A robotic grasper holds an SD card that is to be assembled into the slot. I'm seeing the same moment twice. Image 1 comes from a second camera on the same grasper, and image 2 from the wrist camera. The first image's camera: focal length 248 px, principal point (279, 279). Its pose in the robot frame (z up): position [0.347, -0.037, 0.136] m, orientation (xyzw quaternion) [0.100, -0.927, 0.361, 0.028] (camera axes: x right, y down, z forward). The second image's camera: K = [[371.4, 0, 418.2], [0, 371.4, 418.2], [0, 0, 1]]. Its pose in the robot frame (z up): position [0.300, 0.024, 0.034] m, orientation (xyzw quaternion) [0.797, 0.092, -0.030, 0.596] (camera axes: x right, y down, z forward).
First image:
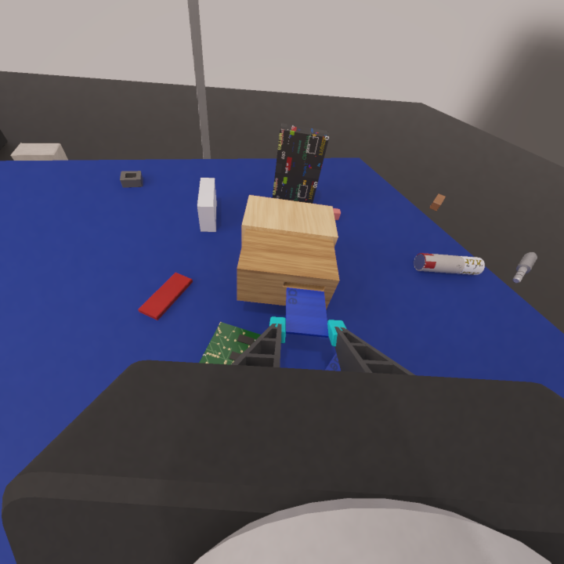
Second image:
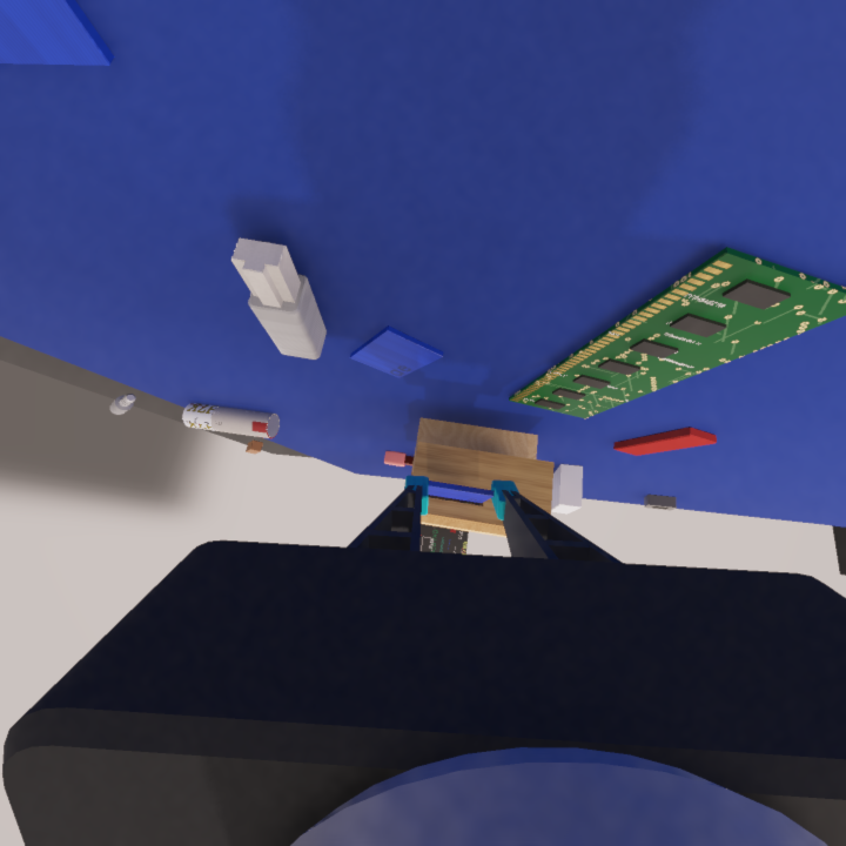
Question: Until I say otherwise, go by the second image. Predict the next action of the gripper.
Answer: It's lined up and straight, so push it straight in.

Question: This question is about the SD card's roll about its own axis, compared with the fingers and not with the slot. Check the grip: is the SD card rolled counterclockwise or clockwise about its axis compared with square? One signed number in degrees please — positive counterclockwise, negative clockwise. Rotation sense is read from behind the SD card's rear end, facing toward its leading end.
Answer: -5.9
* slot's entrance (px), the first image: (304, 286)
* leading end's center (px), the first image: (305, 290)
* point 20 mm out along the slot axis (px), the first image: (304, 312)
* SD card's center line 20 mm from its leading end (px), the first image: (306, 316)
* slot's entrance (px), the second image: (455, 496)
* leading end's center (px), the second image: (454, 496)
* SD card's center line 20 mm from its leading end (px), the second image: (458, 491)
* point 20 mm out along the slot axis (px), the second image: (459, 491)
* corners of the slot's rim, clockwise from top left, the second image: (427, 486), (484, 495), (483, 505), (425, 496)
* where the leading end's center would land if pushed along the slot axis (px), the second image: (453, 497)
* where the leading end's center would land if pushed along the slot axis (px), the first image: (305, 286)
